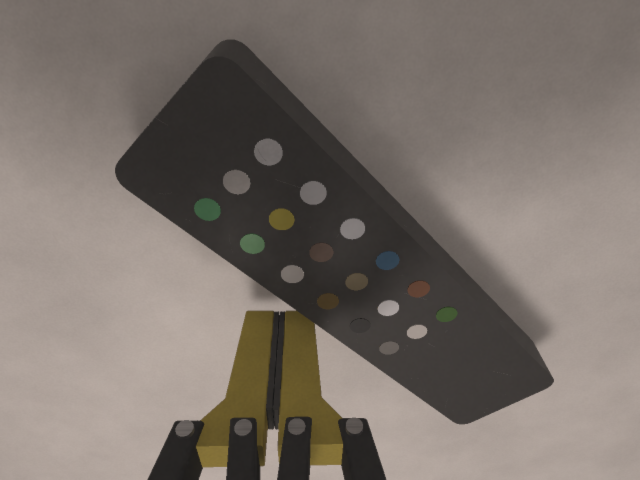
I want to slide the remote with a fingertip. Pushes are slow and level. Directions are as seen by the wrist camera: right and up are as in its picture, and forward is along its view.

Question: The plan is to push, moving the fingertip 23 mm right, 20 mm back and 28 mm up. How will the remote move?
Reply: It slides, and turns clockwise by about 25° (seen from above).
